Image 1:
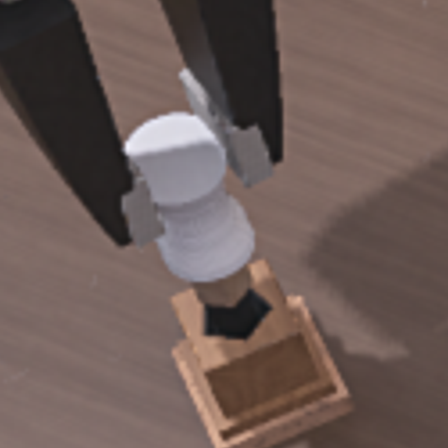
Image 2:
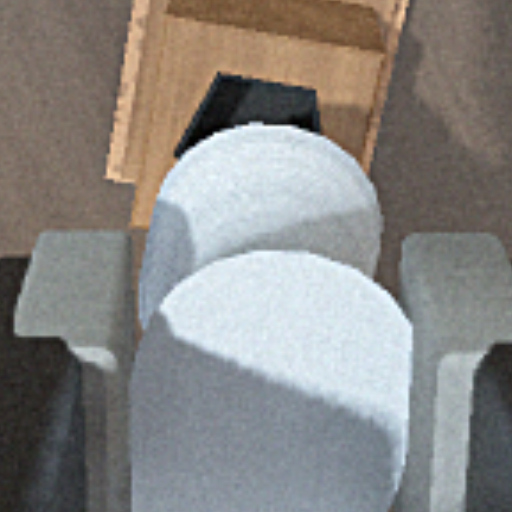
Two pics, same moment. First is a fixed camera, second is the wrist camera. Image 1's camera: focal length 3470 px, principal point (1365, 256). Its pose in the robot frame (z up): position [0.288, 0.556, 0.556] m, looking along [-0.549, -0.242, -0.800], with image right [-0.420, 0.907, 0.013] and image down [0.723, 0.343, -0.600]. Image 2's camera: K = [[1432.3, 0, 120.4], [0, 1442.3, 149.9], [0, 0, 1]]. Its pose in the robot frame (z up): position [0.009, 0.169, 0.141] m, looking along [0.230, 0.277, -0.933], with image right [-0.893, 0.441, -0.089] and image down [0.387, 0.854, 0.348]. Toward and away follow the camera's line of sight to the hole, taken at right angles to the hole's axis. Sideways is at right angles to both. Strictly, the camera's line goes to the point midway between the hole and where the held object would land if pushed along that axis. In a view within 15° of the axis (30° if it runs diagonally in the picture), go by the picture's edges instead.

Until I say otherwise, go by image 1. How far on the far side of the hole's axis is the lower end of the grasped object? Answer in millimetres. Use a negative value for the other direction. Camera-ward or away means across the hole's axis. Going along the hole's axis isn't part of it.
-0.7

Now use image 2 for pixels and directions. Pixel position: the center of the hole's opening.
(254, 144)

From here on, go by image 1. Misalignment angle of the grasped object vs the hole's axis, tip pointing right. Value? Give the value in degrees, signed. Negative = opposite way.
-1

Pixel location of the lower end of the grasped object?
(224, 287)

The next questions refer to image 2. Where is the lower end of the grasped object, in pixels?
(253, 191)

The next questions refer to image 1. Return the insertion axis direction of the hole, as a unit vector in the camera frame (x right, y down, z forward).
[-0.01, 0.60, 0.80]

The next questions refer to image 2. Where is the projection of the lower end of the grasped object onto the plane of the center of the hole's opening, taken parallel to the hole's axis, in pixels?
(253, 152)

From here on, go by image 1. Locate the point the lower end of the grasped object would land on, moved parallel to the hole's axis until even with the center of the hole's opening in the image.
(236, 315)

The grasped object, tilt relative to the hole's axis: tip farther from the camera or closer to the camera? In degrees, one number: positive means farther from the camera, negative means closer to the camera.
-1

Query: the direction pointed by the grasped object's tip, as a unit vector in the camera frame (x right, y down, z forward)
[-0.02, 0.62, 0.78]

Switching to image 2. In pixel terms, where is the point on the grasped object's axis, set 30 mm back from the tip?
(264, 368)

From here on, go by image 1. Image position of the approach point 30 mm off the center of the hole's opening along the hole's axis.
(193, 215)

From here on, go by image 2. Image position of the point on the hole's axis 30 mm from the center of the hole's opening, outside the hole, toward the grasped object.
(253, 299)

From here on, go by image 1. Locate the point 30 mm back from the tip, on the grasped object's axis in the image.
(184, 183)

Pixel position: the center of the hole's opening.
(234, 313)
